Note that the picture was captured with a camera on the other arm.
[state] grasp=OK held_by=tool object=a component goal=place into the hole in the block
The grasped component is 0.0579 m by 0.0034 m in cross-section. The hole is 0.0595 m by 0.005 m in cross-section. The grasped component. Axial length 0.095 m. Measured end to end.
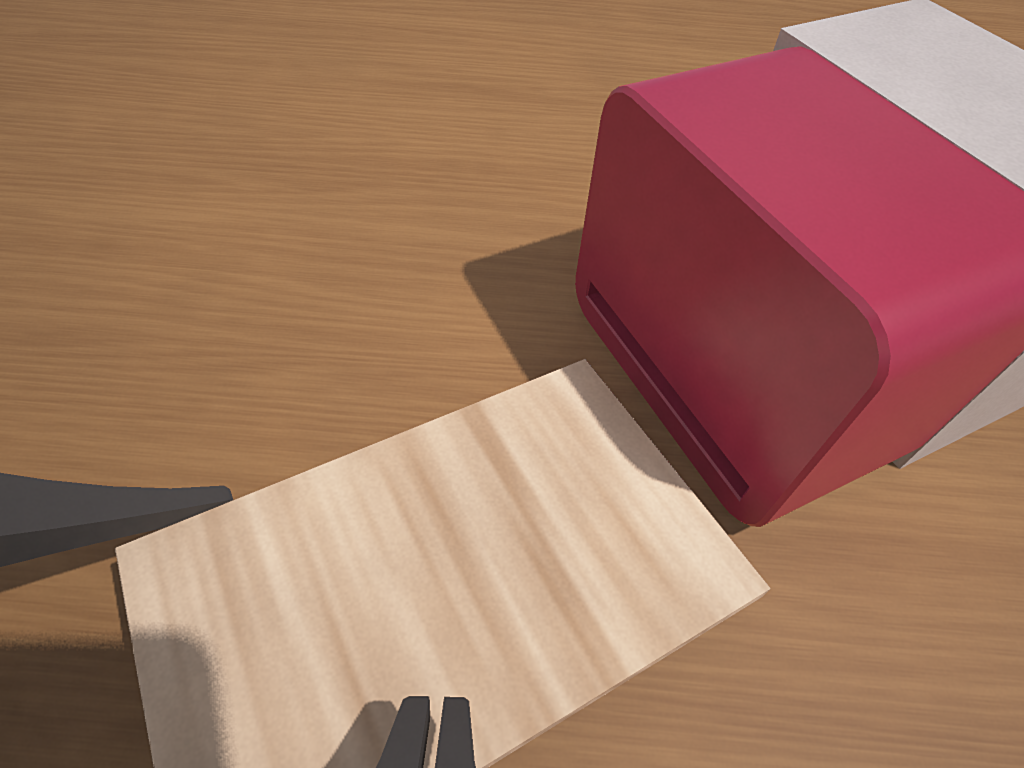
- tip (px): (664, 463)
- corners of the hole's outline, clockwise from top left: (589, 280), (747, 486), (739, 499), (586, 296)
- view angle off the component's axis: 61°
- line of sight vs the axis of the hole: 61°
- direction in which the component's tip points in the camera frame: [0.87, -0.35, 0.34]
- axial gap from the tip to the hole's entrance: 0.97 cm
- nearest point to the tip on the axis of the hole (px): (618, 393)
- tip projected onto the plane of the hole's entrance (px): (704, 446)

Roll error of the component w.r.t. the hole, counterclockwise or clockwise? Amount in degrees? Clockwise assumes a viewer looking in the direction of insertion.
counterclockwise, 2°

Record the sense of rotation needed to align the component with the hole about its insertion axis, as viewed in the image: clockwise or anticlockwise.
clockwise

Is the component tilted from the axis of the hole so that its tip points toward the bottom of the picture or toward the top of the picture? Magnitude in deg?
up, 2°

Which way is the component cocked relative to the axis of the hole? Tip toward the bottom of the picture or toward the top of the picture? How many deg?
up, 2°

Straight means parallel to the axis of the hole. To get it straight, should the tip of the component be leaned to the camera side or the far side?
Lean it 3° to the camera side.

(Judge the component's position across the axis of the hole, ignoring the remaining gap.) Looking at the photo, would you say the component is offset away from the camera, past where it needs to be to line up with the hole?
No
